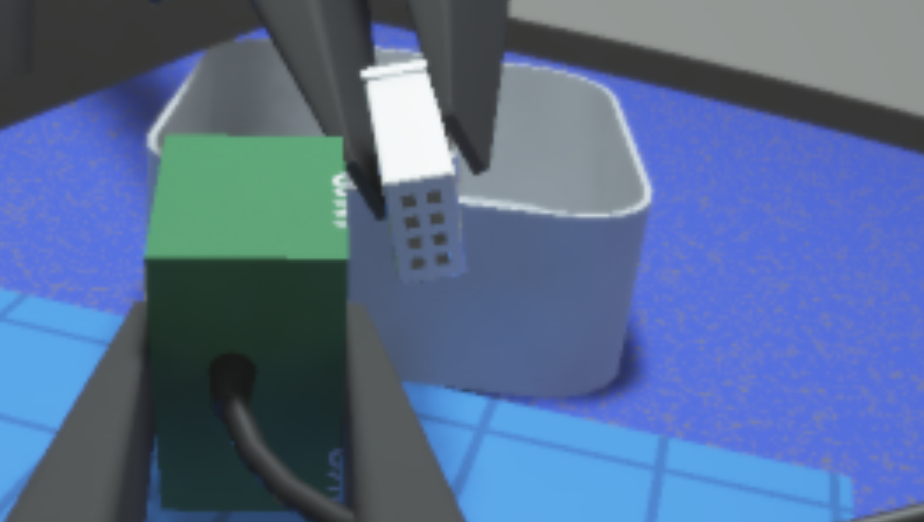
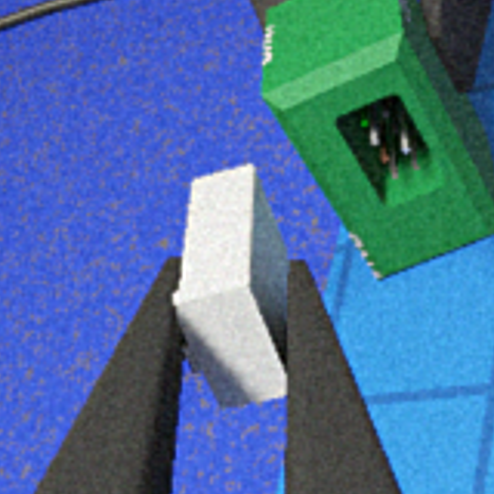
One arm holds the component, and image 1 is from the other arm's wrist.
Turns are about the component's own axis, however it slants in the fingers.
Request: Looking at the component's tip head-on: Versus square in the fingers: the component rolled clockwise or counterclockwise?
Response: clockwise
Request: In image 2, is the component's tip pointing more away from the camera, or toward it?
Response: away
